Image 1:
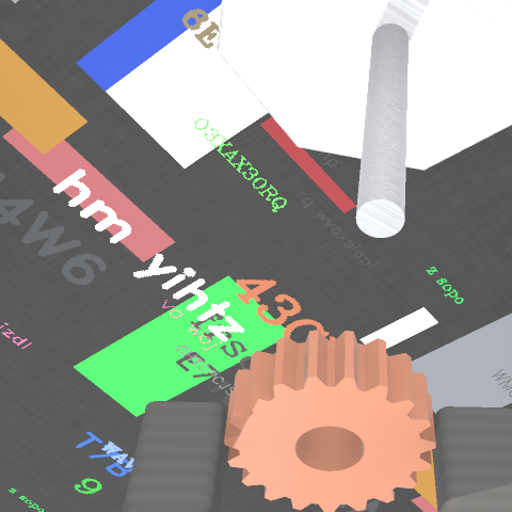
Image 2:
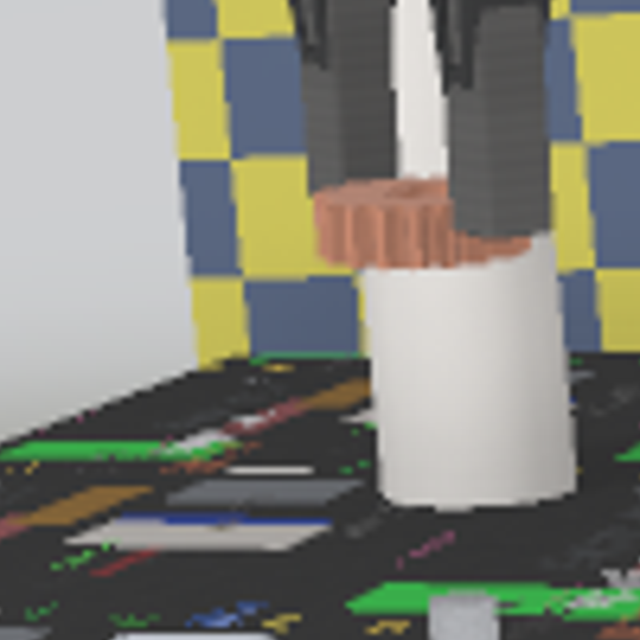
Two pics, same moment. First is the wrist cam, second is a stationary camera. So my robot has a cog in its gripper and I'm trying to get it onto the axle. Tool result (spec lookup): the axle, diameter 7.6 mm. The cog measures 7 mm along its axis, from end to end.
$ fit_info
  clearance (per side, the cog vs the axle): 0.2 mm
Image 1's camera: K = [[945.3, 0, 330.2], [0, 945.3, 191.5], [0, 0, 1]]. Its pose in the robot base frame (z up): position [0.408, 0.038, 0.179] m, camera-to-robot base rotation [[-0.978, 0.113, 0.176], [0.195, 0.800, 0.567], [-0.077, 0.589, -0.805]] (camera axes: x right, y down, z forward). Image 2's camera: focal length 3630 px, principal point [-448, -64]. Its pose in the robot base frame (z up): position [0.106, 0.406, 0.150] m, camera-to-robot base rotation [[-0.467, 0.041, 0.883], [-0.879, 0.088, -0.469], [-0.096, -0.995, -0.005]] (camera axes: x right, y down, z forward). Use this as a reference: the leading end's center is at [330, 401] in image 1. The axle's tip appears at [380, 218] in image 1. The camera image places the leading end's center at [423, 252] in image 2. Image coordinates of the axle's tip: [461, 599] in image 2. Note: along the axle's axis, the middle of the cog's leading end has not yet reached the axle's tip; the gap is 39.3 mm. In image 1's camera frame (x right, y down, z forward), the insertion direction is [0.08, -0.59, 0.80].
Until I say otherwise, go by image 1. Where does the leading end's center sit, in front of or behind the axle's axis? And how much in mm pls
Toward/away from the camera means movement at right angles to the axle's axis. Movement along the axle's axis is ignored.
in front, 2.0 mm
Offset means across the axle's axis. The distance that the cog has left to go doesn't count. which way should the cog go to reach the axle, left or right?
right
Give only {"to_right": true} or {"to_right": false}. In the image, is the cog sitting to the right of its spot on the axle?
{"to_right": false}
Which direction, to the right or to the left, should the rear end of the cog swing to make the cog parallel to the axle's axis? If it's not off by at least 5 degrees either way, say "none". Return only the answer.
none
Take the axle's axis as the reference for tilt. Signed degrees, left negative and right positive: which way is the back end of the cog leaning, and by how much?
+4°
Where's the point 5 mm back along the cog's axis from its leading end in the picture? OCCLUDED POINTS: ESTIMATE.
[330, 434]
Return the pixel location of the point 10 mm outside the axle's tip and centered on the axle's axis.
[377, 260]
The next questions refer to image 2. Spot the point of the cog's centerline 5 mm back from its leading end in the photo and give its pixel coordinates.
[420, 209]
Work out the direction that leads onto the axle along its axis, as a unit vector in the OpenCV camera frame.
[0.10, 1.00, 0.01]
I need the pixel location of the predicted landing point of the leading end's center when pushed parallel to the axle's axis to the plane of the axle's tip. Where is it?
[455, 590]
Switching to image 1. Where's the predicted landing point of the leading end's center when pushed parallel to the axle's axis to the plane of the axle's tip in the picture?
[350, 206]
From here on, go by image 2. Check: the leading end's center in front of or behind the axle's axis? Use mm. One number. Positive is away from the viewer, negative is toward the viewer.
+5.2
